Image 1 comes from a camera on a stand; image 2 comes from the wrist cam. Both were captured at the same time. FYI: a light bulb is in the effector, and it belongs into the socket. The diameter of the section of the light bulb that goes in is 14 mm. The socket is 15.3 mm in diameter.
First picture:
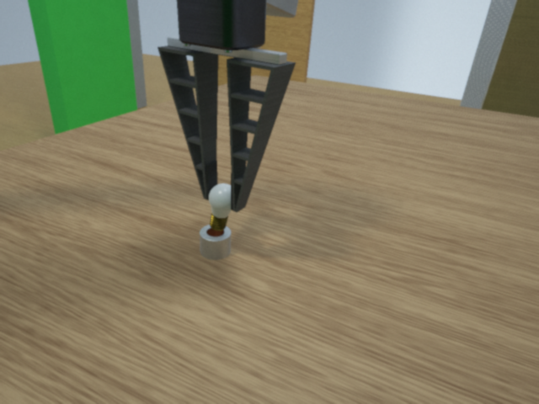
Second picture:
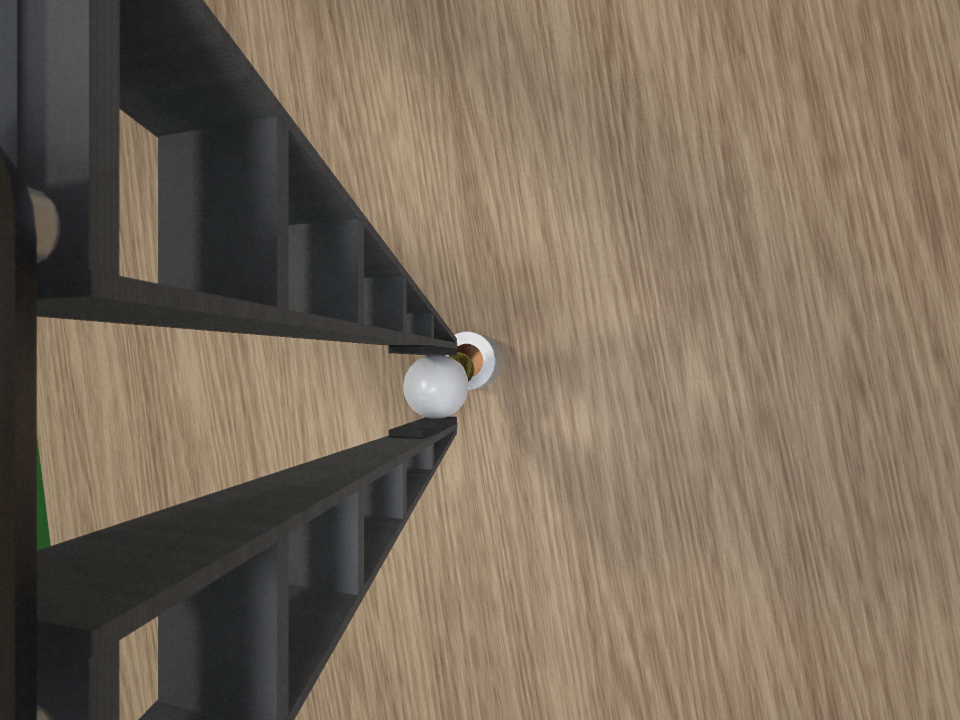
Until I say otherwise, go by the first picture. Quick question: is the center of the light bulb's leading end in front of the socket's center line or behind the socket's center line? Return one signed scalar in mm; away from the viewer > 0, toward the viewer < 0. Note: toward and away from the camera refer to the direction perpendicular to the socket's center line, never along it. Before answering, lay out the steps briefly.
The first picture: leading end at (217, 225), socket at (215, 231)
The second picture: leading end at (459, 368), socket at (466, 360)
Let g be the gap along the axis, d the offset away from the first picture's camera, and s the offset to the right in the first picture
s ≈ 1.8 mm
In the first picture it looks 5.1 mm out along the axis: 0.84 g + 0.54 d = 5.1
In the second picture it looks 2.9 mm out along the axis: 0.26 g - 0.7 d - 0.66 s = 2.9
Solving: g = 7.9 mm, d = -2.9 mm
So: -2.9
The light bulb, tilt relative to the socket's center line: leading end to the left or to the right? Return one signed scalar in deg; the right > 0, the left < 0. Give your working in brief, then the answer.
Leading end at (217, 225)
30 mm back along its center line: (223, 196)
If it were straight, that would be at (217, 193)
The difference has a component of 5.9 px to the right
At about 1.28 px/mm, that's 5.9 / 1.28 = 4.6 mm
Its back end leans asin(4.6 / 30) = 9° that way, so its leading end points to the left
So: -9
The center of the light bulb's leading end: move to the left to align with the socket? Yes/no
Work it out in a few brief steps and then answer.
Leading end at (217, 225), socket at (215, 231)
Gap along the axis ≈ 7.9 mm
Pushed straight in, it lands at (217, 233)
Its miss has a component of 2.2 px to the right
Scale that way ≈ 1.2 px/mm
Offset = 2.2 / 1.2 = 1.8 mm
So: yes
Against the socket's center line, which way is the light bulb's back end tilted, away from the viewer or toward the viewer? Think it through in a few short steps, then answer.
Leading end at (217, 225)
30 mm back along its center line: (223, 196)
If it were straight, that would be at (217, 193)
The difference has a component of 2.6 px toward the viewer
At about 0.59 px/mm, that's 2.6 / 0.59 = 4.4 mm
Its back end leans asin(4.4 / 30) = 8° that way, so its leading end points away from the viewer
So: toward
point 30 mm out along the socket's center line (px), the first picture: (215, 200)
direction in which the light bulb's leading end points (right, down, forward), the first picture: [-0.23, 0.79, 0.57]
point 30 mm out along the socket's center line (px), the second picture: (444, 360)
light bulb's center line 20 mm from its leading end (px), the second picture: (444, 380)
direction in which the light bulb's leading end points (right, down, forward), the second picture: [0.20, -0.21, 0.96]
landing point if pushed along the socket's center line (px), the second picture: (464, 368)
